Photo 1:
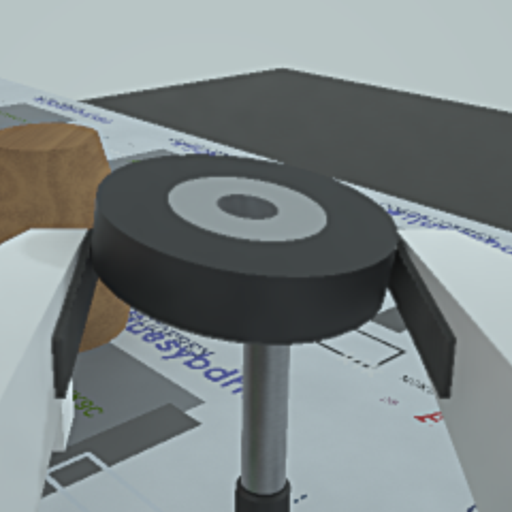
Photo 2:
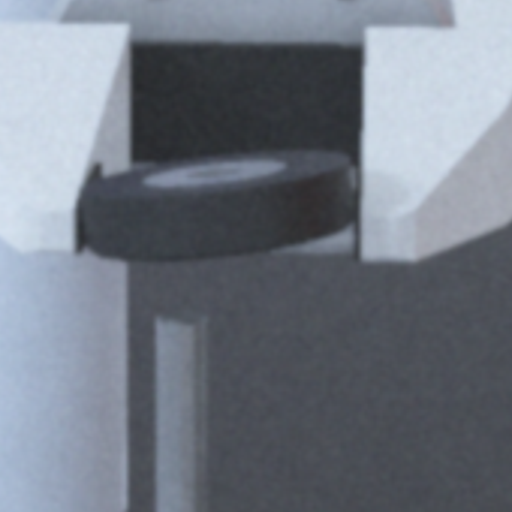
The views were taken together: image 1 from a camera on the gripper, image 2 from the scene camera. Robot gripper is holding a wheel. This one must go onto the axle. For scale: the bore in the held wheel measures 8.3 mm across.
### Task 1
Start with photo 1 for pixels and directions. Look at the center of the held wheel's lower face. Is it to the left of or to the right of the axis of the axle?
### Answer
Left

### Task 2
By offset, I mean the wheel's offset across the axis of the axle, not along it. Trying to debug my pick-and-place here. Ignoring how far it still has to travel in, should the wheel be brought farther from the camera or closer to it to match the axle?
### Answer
Farther

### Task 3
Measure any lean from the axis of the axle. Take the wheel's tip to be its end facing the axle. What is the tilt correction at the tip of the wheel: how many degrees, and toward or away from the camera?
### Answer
3° toward the camera

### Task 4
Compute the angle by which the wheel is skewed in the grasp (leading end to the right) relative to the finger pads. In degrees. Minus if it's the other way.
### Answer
-7

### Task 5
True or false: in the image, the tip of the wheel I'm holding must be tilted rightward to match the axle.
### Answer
True

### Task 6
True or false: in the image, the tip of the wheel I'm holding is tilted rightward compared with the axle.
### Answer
False

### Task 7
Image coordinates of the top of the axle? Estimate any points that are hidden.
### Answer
[267, 296]

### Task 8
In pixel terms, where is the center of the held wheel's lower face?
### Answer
[237, 270]

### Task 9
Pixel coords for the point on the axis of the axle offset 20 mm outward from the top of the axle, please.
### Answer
[271, 168]

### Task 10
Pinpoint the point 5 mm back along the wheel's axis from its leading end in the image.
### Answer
[242, 236]

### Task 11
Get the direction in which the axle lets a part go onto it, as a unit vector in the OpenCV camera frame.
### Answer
[0.00, 0.94, 0.33]

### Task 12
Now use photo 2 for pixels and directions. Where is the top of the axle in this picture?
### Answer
[182, 315]

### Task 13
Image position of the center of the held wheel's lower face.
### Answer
[221, 237]

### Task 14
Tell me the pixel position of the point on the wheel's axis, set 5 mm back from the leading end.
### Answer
[217, 203]

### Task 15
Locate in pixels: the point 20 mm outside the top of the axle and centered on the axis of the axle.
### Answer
[182, 177]

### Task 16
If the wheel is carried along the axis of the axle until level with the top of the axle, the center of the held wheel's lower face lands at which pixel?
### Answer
[221, 297]

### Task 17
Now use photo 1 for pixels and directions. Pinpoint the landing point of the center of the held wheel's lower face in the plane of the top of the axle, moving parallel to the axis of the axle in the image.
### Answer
[236, 330]
